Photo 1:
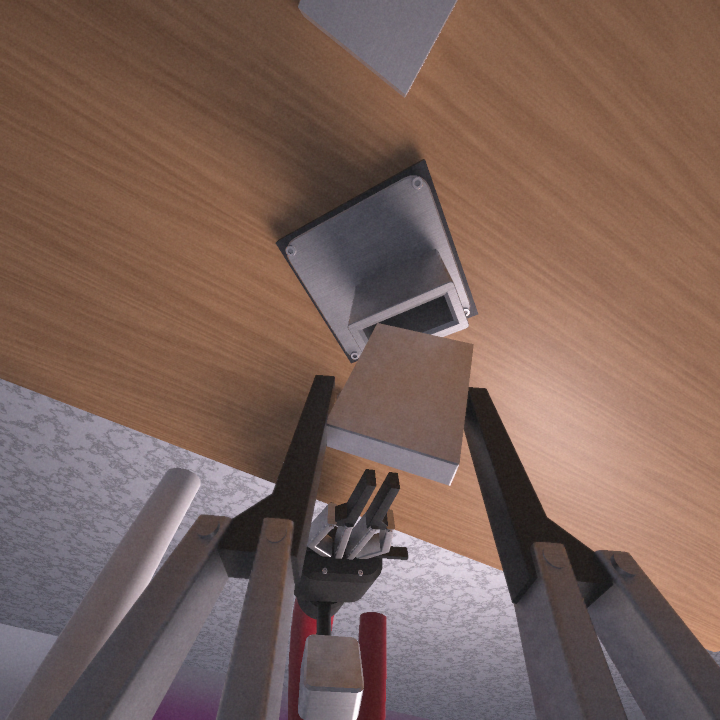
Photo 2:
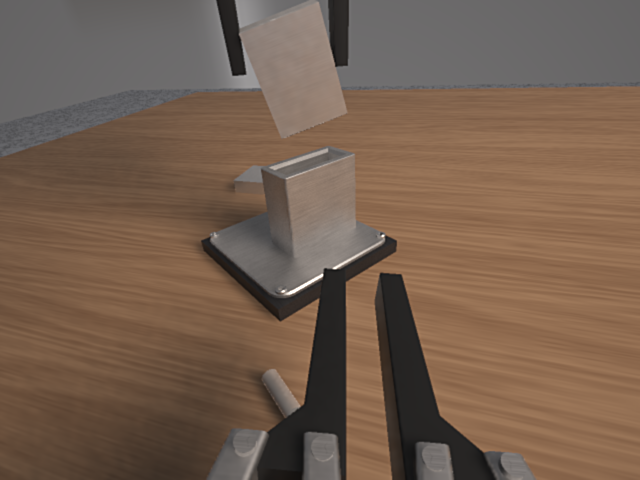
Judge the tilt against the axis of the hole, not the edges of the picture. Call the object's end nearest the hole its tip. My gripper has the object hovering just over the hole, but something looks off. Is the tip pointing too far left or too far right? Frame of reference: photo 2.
Too far right.
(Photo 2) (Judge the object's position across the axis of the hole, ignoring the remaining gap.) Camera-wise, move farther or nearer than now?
Nearer
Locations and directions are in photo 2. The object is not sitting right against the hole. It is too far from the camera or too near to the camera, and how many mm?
Too far from the camera, by 4 mm.
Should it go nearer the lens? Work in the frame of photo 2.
Yes
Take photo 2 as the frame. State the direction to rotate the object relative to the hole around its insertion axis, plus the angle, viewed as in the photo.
counterclockwise, 30°
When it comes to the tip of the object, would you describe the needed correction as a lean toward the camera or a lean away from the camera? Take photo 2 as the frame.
Toward
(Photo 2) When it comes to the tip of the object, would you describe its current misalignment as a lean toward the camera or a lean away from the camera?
Away
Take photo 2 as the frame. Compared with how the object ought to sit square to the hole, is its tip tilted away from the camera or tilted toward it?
Away from the camera
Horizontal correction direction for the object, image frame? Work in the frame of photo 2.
left
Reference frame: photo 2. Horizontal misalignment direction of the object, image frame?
right
